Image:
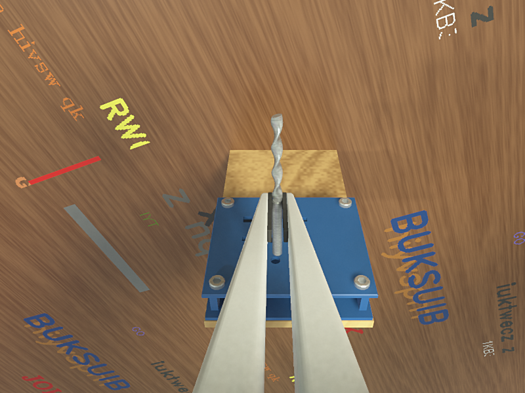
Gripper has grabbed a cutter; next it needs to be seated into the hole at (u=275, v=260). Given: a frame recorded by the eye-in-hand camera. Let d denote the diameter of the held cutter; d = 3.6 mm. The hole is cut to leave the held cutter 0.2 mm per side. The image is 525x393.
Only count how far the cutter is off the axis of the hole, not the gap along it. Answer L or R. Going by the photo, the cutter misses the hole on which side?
R
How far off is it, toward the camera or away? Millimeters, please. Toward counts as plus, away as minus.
+10 mm
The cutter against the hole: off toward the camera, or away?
toward the camera
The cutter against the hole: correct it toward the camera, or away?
away
